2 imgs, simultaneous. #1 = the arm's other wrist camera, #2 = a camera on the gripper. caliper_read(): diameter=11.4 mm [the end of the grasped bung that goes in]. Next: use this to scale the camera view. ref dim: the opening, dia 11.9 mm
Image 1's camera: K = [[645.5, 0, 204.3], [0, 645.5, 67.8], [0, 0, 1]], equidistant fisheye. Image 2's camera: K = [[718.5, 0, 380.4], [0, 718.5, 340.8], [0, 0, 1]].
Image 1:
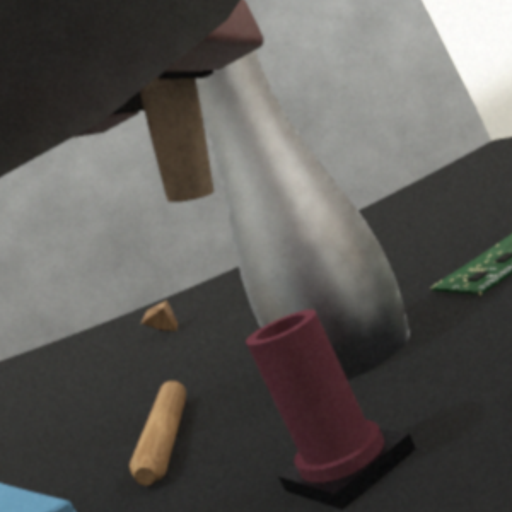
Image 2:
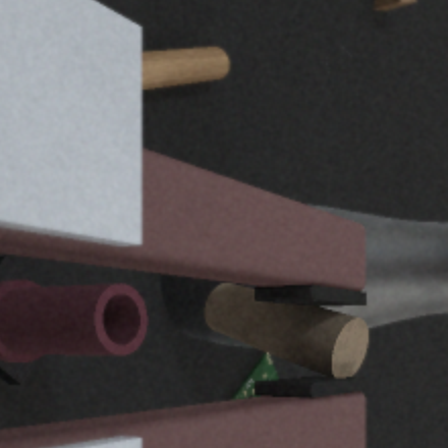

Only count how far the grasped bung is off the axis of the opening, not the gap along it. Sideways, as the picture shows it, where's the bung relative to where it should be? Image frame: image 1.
Too far left
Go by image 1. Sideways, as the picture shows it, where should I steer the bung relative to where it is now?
Further right
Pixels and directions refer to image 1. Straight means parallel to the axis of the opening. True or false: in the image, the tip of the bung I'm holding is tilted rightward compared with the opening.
False
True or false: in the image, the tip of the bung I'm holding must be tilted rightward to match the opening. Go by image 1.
True
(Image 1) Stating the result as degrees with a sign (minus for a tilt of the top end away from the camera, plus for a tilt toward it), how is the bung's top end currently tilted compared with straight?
+11°
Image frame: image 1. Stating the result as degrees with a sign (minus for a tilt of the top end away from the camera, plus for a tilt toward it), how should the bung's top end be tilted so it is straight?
-11°
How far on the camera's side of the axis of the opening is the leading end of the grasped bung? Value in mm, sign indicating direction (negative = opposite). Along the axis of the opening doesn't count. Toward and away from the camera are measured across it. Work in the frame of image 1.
7.2
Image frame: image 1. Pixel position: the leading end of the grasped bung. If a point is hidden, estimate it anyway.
[190, 196]
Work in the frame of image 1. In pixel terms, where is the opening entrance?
[280, 327]
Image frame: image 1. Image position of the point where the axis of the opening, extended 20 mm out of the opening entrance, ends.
[243, 246]
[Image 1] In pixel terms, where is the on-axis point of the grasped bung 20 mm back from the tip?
[171, 101]
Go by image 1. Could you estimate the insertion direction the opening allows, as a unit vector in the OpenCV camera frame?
[0.41, 0.89, -0.18]
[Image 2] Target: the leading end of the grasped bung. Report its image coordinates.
[222, 306]
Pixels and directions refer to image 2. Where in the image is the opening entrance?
[122, 319]
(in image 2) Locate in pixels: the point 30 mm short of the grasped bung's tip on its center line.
[346, 348]
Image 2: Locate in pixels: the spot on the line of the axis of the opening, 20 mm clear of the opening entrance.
[191, 318]
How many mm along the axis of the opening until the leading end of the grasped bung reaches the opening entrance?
34.7 mm
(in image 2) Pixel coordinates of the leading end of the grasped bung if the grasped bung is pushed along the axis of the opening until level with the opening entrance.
[92, 309]
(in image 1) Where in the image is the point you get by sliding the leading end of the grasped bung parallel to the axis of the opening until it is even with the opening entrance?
[259, 345]
